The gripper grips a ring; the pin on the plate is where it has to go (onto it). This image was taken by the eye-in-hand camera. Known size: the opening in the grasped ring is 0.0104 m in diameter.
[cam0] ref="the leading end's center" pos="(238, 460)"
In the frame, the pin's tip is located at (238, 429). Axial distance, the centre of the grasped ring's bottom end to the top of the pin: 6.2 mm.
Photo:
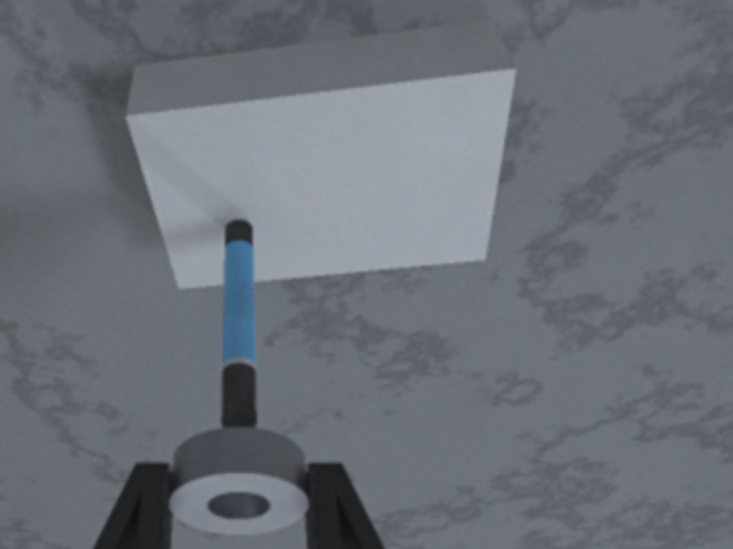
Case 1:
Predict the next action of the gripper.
It's lined up and straight, so slide it straight on.
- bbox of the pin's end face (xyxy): [228, 424, 249, 435]
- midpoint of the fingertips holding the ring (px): (238, 479)
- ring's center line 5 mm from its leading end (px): (238, 488)
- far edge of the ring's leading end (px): (238, 490)
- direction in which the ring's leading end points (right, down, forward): [0.00, -0.74, 0.68]
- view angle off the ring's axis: 62°
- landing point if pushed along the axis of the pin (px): (238, 428)
